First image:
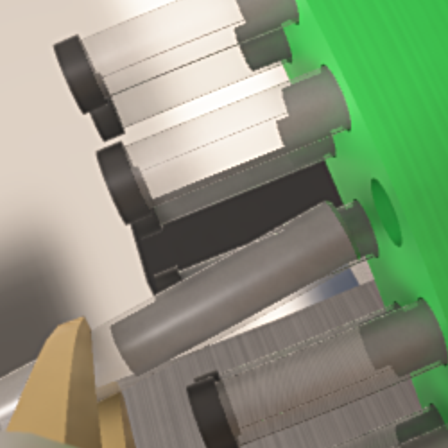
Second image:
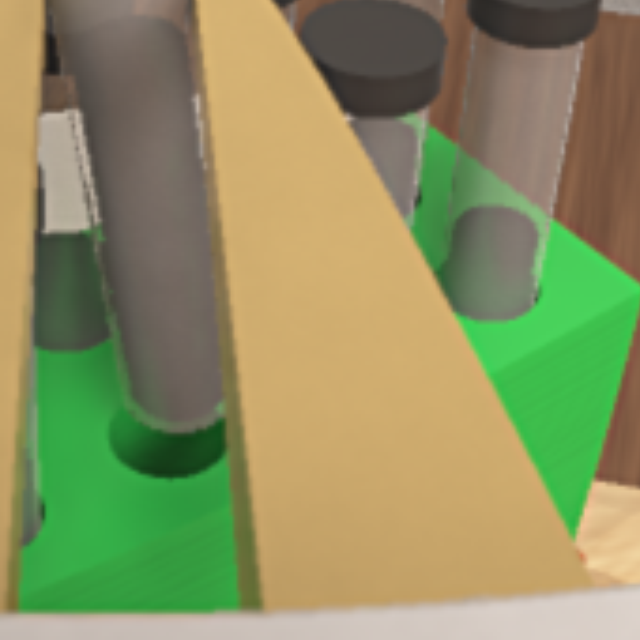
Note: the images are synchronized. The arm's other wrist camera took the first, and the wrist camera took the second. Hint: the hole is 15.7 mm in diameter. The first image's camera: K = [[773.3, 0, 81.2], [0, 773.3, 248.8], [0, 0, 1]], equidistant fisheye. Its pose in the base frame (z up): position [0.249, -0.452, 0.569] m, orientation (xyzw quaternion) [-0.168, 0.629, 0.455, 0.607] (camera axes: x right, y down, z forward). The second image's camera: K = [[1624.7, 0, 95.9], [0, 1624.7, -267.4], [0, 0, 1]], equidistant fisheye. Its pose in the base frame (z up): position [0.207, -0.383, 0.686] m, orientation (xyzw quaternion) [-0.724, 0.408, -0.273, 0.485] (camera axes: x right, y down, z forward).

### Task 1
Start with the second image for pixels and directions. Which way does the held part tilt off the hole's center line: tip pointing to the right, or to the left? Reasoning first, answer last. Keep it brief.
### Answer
Tip at (182, 394)
50 mm back along its center line: (131, 67)
If it were straight, that would be at (196, 61)
The difference has a component of 64.6 px to the left
At about 9.51 px/mm, that's 64.6 / 9.51 = 6.8 mm
Its tail end leans asin(6.8 / 50) = 8° that way, so its tip points to the right
Answer: Right
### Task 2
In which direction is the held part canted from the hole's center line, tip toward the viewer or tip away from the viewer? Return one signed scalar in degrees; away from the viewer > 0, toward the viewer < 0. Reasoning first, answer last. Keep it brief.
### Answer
If it were straight, the held part would be seen about 44° from end-on
It's seen about 44° from end-on
Its tail end leans 44 - 44 = 0°
Answer: 0
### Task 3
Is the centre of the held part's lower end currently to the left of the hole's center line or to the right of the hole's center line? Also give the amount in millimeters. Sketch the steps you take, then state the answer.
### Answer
Tip at (182, 394), hole at (168, 434)
Gap along the axis ≈ 10.3 mm
Pushed straight in, it lands at (179, 449)
Its miss has a component of 11.3 px to the right
Scale that way ≈ 7.89 px/mm
Offset = 11.3 / 7.89 = 1.4 mm
Answer: Right, 1.4 mm
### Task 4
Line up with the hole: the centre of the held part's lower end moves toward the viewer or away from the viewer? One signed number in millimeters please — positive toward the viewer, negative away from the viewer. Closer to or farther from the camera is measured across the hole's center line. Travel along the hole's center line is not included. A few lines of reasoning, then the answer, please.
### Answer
The second image: tip at (182, 394), hole at (168, 434)
The first image: tip at (344, 230), hole at (386, 212)
Let g be the gap along the axis, d the offset away from the second image's camera, and s the offset to the right in the second image
s ≈ 1.4 mm
In the second image it looks 5.1 mm out along the axis: 0.68 g + 0.73 d = 5.1
In the first image it looks 9.4 mm out along the axis: 0.97 g + 0.2 d - 0.12 s = 9.4
Solving: g = 10.4 mm, d = -2.7 mm
Answer: -2.7
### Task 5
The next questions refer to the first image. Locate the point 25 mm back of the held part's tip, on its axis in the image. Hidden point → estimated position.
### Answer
(239, 288)
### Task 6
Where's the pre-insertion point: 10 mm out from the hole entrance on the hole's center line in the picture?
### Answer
(343, 230)
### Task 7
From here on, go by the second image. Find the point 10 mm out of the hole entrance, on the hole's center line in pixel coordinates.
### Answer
(171, 380)
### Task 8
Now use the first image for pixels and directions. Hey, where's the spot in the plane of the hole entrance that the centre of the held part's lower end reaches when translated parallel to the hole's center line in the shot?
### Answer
(389, 211)
